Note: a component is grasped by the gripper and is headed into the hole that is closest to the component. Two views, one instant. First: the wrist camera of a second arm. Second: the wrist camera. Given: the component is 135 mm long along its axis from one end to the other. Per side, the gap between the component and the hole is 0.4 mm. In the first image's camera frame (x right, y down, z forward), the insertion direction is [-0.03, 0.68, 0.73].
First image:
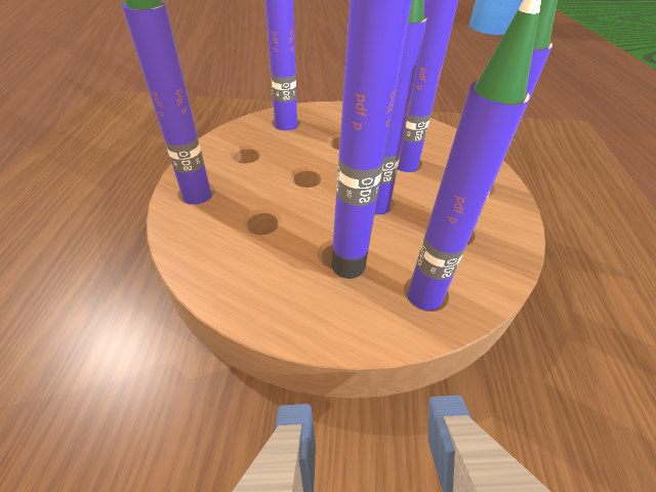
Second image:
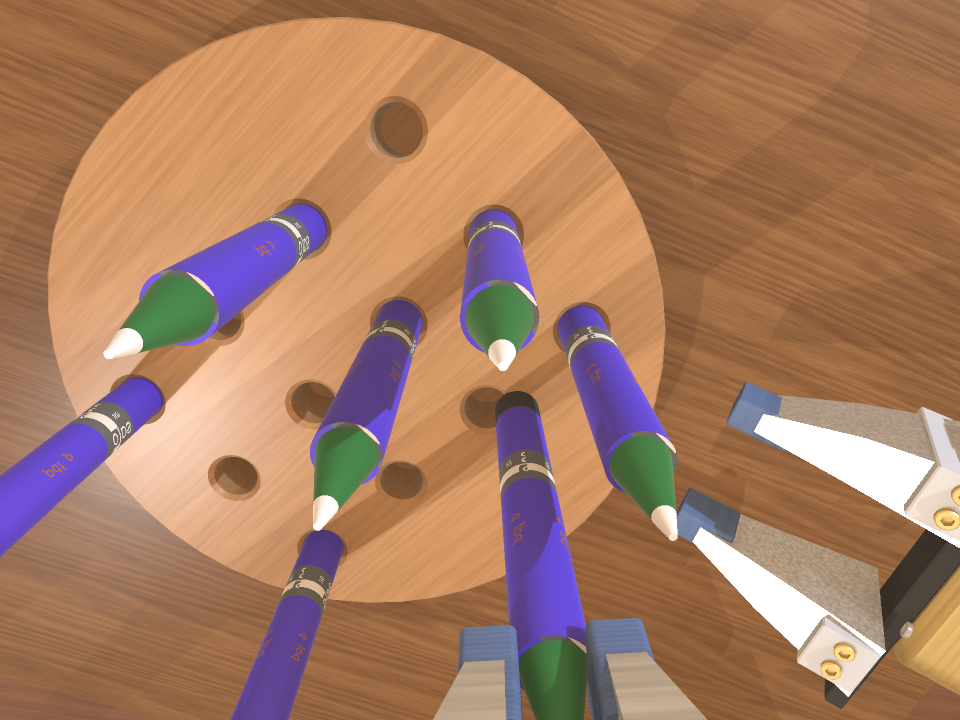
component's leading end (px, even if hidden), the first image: (348, 266)
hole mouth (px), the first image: (338, 254)
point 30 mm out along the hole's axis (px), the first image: (341, 204)
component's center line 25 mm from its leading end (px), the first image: (353, 225)
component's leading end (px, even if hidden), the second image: (516, 409)
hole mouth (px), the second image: (487, 410)
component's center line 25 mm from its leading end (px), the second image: (521, 444)
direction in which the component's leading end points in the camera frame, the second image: [-0.01, -0.35, 0.94]
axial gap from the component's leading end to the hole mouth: 2.4 mm
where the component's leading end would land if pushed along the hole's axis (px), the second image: (516, 406)
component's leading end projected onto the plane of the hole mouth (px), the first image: (347, 270)

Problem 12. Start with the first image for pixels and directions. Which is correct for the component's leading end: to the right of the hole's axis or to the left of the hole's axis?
right

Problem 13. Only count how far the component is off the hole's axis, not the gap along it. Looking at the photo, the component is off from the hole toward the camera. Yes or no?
Yes

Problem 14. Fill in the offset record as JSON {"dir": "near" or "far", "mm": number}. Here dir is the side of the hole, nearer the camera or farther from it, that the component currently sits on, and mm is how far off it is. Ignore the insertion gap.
{"dir": "near", "mm": 8.7}

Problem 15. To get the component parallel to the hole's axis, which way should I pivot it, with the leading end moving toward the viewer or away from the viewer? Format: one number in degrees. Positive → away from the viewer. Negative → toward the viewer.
-1

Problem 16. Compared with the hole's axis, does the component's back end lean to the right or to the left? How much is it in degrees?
1° right
